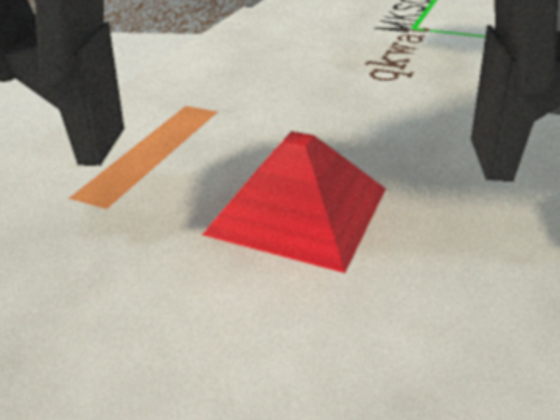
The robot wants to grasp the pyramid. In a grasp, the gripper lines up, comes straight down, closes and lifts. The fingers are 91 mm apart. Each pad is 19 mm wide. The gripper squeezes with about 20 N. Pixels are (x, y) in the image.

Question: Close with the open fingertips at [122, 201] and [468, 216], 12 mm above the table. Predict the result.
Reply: It slips out of the fingers as they lift.
